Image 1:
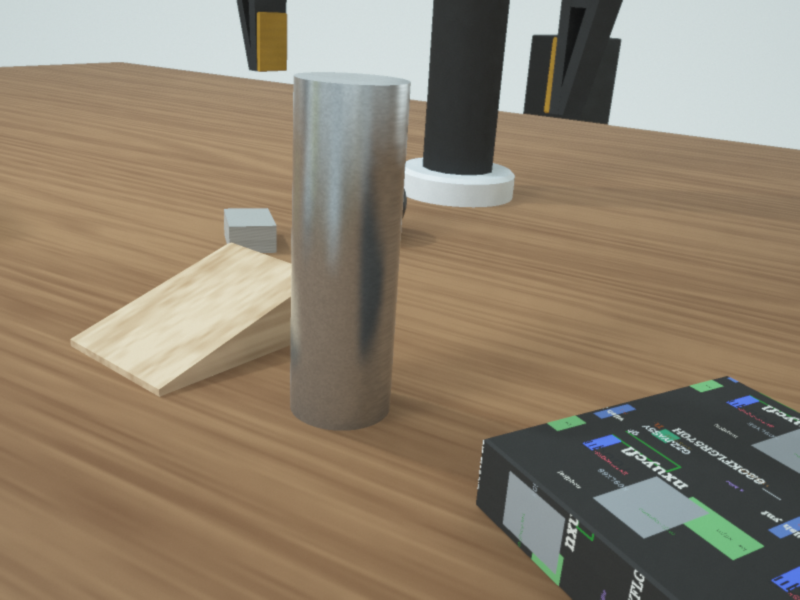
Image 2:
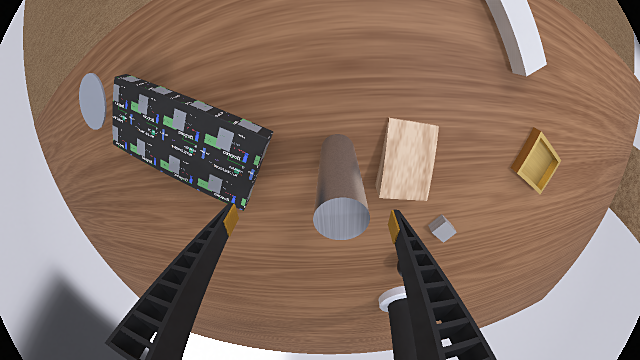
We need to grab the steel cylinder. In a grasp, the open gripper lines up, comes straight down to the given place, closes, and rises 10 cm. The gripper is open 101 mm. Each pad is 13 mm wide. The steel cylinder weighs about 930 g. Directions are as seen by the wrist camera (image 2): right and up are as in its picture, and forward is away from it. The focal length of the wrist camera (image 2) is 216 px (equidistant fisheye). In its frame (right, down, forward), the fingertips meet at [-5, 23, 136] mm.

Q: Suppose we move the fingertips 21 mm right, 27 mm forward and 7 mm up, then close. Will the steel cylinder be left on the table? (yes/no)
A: no

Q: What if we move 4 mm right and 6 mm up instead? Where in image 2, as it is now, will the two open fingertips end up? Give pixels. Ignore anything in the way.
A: [242, 202] and [395, 207]

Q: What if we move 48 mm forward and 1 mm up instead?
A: [256, 202] and [372, 206]
